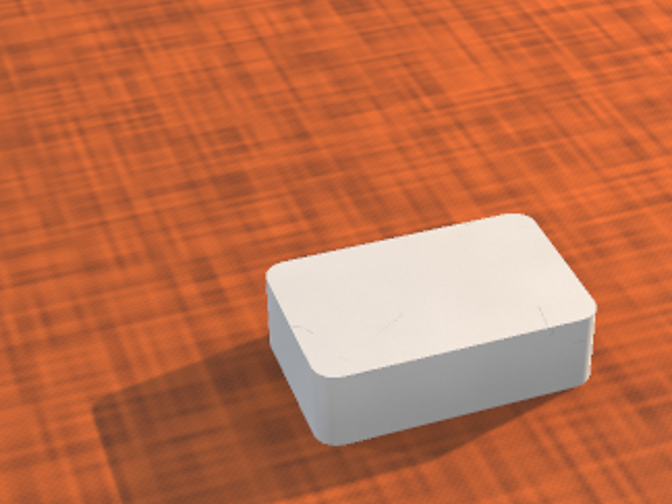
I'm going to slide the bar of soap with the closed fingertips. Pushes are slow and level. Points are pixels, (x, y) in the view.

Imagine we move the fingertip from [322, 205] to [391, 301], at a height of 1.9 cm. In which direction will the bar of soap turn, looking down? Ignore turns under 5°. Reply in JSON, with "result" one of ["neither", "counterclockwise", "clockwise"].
{"result": "counterclockwise"}
